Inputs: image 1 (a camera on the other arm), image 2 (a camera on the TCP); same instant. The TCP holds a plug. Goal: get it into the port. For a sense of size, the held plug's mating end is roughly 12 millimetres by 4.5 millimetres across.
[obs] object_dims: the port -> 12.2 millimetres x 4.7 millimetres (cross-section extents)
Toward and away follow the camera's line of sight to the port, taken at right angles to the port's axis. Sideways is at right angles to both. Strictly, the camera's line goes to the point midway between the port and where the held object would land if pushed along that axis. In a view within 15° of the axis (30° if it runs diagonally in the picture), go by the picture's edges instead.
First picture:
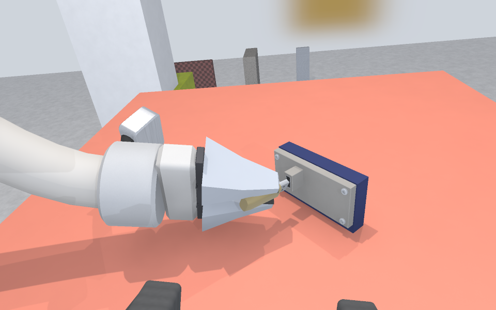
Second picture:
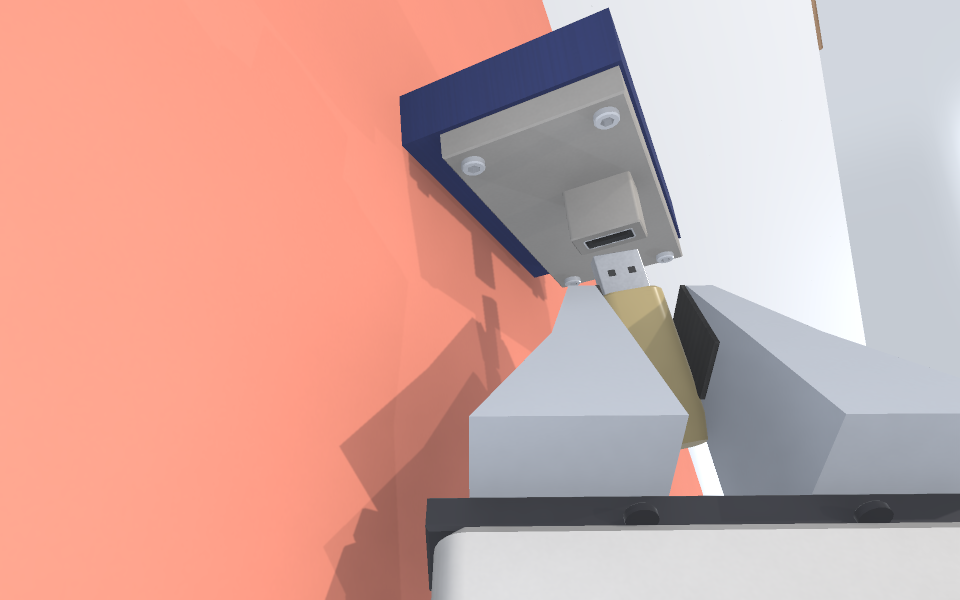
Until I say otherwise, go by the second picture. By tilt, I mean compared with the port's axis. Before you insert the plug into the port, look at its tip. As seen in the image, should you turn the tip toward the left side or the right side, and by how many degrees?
The right side, 6 degrees
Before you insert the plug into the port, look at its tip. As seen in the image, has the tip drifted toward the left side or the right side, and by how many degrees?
The left side, 6 degrees
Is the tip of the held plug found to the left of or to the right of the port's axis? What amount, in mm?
0.2 mm right
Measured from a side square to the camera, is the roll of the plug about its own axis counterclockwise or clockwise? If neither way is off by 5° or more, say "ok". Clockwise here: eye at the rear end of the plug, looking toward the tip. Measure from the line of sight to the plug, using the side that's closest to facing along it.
clockwise
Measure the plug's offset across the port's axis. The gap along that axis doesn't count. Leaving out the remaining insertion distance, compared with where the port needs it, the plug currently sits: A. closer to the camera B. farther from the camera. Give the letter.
B
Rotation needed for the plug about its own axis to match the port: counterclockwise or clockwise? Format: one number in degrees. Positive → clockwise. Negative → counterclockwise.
-25
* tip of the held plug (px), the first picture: (286, 184)
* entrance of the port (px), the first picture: (288, 181)
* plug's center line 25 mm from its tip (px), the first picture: (265, 193)
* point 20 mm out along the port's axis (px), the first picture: (272, 190)
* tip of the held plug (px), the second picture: (613, 256)
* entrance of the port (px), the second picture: (609, 239)
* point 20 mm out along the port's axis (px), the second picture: (624, 310)
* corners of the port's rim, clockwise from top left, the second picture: (584, 242), (630, 228), (634, 236), (589, 249)
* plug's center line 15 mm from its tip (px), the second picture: (630, 307)
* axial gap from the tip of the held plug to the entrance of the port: 4.3 mm
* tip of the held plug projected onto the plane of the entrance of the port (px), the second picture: (610, 241)
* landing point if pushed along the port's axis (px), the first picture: (289, 182)
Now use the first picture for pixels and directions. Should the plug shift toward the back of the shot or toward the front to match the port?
Toward the back
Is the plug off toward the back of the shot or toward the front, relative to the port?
Toward the front
